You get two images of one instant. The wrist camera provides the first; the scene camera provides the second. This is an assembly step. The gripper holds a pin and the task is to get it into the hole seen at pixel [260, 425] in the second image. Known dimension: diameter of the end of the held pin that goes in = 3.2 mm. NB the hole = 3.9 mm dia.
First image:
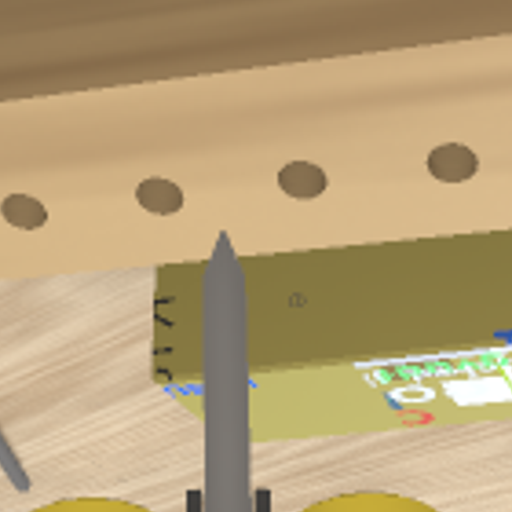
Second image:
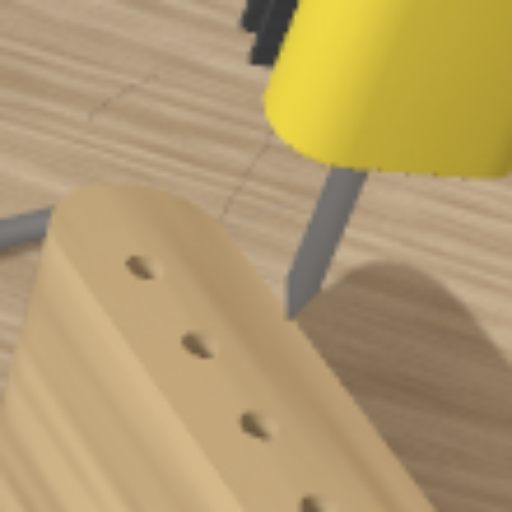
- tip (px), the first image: (223, 233)
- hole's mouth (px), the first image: (302, 180)
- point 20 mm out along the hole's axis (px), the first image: (270, 373)
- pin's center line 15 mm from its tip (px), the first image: (226, 385)
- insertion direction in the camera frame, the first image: [0.14, -0.84, 0.52]
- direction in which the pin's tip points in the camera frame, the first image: [-0.01, -0.85, 0.53]
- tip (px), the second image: (288, 319)
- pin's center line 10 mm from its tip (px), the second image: (320, 241)
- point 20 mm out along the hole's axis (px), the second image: (317, 246)
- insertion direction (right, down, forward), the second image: [-0.25, 0.77, 0.58]
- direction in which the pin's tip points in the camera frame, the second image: [-0.28, 0.67, 0.69]
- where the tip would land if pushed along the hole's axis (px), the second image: (265, 391)
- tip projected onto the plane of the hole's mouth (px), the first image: (237, 157)
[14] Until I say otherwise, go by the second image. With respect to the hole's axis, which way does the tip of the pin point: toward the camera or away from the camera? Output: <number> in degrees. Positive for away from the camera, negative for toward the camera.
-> 8
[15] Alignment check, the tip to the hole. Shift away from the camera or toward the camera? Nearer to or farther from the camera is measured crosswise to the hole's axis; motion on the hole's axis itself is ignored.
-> toward
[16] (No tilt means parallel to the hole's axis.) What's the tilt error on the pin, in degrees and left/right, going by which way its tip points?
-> 3° left
